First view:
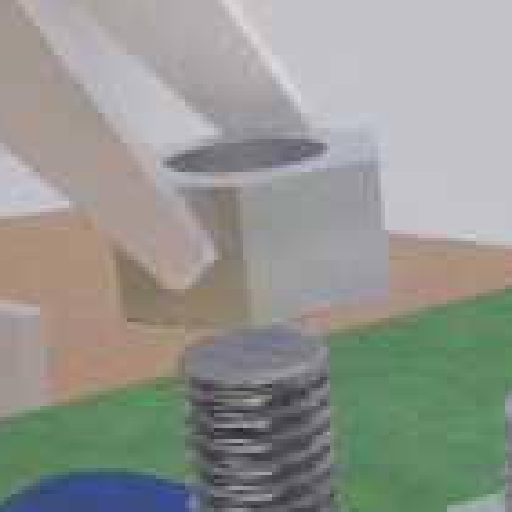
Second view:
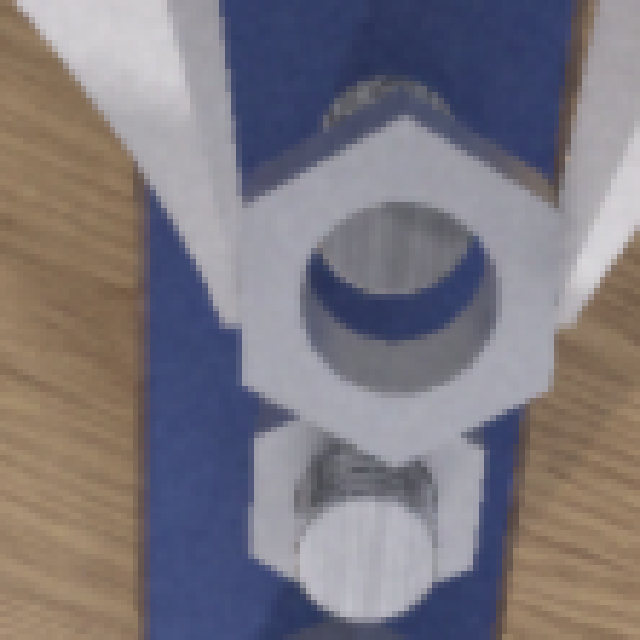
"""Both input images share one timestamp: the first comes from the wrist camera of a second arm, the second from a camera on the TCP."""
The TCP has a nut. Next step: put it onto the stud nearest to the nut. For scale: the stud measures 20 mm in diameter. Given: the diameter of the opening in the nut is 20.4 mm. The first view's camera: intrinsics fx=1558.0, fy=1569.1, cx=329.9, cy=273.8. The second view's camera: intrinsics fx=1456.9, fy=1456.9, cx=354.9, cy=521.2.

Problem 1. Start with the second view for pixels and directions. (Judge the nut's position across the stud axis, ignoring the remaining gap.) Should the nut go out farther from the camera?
No
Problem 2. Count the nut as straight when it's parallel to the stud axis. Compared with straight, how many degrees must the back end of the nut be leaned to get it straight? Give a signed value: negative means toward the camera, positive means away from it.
+2°
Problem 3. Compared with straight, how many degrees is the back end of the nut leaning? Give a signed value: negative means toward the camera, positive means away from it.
-2°
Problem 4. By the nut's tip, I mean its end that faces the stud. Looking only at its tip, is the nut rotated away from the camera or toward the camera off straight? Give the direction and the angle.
Away from the camera, 2°
